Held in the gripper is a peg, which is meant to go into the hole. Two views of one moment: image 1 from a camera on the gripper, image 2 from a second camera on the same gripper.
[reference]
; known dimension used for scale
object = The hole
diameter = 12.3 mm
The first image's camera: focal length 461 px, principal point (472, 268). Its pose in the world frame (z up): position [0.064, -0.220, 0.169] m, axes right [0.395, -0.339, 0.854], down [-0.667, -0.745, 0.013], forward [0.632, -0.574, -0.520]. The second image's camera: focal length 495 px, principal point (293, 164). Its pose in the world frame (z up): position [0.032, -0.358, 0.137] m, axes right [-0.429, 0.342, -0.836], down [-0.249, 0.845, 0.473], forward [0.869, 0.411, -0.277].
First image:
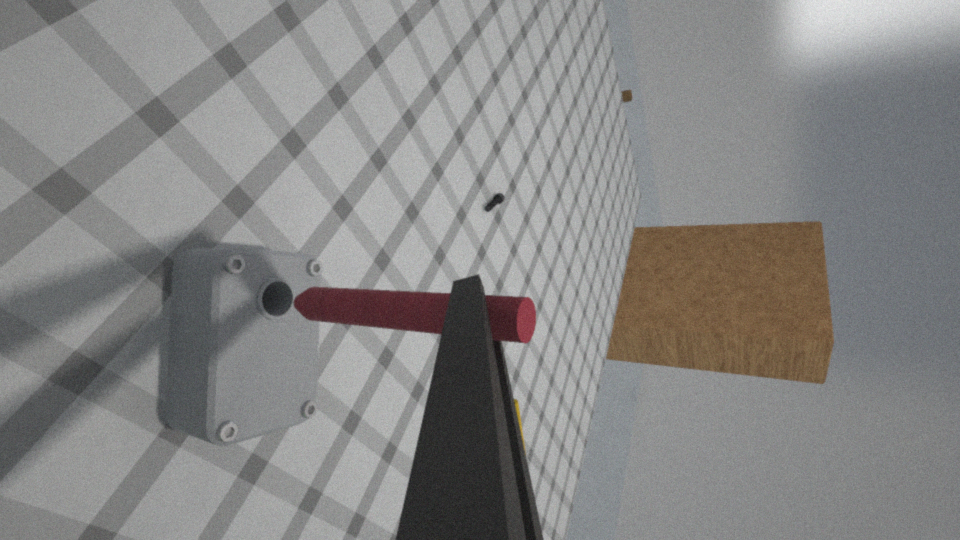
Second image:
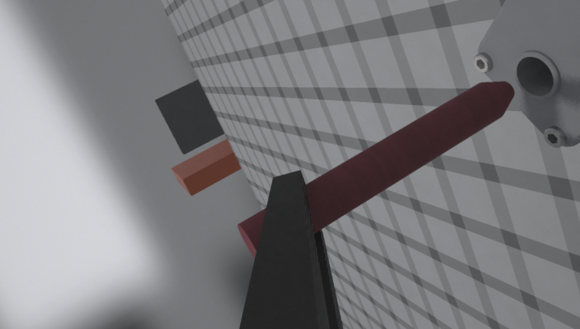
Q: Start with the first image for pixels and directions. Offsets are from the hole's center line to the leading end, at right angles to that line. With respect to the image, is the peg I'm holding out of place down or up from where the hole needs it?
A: down

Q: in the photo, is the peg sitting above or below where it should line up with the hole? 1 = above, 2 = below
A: 2

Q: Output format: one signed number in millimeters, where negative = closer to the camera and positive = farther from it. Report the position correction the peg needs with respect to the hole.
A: -0.7
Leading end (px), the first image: (300, 302)
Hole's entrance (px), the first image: (277, 298)
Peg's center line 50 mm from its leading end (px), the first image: (417, 311)
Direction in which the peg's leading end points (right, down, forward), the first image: [-0.85, -0.01, 0.52]
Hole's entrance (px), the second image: (534, 76)
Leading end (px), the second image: (506, 90)
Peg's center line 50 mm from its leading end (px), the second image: (364, 175)
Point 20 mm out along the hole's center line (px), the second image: (483, 107)
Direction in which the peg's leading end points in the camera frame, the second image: [0.84, -0.47, 0.28]
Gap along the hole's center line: 11.1 mm
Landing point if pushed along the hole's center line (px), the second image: (534, 73)
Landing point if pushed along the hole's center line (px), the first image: (279, 301)

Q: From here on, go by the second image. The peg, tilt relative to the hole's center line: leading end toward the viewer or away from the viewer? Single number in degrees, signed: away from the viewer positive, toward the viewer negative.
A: 0.0
